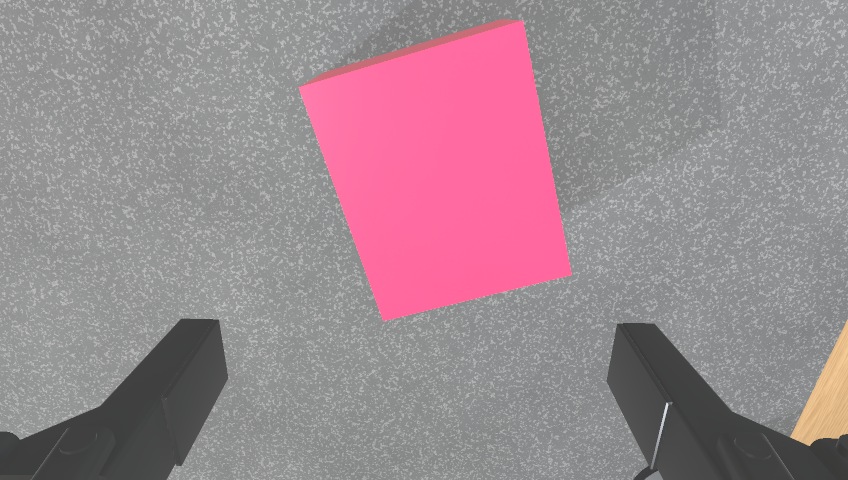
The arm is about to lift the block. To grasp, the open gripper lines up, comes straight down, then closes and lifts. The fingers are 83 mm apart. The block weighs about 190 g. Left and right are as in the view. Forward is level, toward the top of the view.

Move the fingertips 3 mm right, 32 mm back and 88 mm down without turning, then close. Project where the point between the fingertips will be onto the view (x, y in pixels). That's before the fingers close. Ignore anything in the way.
[428, 286]

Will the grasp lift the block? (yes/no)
no

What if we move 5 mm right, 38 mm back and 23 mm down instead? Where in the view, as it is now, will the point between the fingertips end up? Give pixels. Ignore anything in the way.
[437, 414]

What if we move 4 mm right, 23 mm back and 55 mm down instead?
[431, 310]

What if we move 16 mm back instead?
[418, 409]

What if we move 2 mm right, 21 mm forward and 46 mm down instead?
[426, 192]

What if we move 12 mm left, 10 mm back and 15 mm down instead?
[371, 348]

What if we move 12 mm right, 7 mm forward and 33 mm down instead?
[465, 256]
